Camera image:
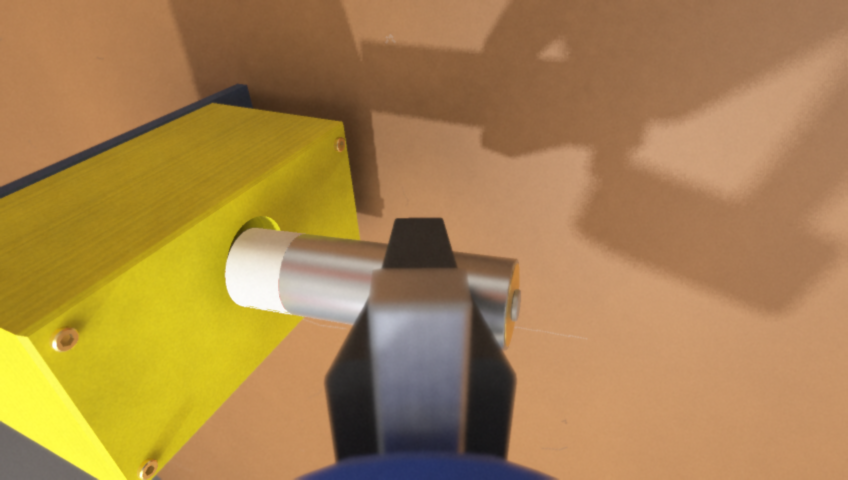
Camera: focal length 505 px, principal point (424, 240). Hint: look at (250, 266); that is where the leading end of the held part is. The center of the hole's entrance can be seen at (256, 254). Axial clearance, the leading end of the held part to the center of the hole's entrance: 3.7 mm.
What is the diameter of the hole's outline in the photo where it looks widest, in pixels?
78
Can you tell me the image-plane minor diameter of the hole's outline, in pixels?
52
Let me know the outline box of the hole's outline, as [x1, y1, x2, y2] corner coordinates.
[227, 216, 282, 291]
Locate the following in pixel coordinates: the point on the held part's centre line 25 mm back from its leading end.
(334, 279)
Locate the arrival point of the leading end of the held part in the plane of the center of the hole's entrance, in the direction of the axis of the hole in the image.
(240, 263)
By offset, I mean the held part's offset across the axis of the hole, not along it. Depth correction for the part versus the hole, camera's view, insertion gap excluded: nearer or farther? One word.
farther
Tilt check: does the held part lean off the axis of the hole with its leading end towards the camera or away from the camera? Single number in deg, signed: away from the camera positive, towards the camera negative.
-4.3
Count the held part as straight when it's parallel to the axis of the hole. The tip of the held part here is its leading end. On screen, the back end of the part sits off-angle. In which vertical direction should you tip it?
Down
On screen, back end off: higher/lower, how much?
Higher, 7.1°
